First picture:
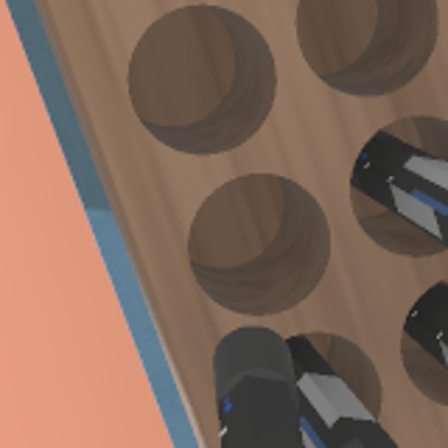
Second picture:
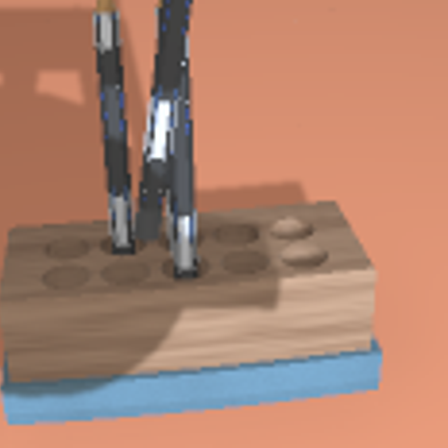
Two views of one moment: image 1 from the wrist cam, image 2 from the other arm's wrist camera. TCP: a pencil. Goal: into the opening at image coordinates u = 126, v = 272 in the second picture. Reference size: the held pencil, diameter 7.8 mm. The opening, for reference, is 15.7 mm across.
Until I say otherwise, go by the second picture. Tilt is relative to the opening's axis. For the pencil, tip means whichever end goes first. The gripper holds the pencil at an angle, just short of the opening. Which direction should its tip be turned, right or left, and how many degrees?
Right, 9 degrees

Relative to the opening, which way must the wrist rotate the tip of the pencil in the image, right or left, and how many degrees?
Right, 9 degrees

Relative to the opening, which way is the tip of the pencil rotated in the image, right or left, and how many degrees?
Left, 9 degrees

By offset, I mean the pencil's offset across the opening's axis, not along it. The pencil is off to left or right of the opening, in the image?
Right

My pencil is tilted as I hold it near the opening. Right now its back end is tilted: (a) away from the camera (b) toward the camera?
b

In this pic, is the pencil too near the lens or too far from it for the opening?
Too near

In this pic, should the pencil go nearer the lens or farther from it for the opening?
Farther

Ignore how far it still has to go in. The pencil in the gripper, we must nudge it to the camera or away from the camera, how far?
Away from the camera, 5.9 mm.
